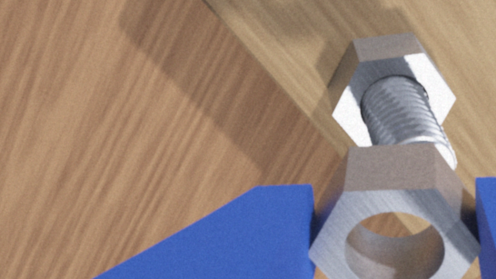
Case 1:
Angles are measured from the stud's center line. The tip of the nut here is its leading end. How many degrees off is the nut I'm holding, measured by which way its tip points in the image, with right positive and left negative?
11°
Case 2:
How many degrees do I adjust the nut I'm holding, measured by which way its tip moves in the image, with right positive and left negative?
-11°
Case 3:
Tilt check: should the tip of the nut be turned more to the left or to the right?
left
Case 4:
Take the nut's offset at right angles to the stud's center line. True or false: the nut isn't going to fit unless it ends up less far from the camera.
False
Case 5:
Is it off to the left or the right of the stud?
left
